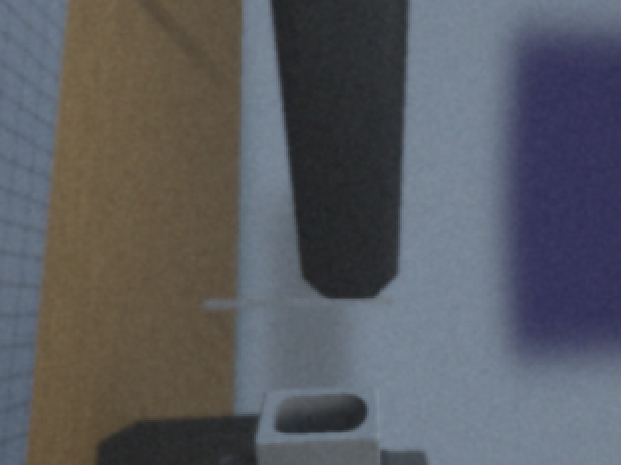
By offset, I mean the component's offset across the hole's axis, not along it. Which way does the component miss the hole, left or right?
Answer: right
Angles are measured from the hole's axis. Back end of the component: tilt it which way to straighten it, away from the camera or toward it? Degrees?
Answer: Away from the camera, 9°
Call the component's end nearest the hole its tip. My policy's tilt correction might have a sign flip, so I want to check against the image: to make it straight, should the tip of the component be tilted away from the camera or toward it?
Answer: The tip should be tilted toward the camera.
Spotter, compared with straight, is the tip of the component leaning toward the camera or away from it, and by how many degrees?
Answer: Away from the camera, 9°
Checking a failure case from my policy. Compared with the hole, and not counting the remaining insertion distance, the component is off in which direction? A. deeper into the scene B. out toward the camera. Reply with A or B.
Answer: B
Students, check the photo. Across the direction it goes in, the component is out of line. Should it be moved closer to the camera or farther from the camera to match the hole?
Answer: Farther
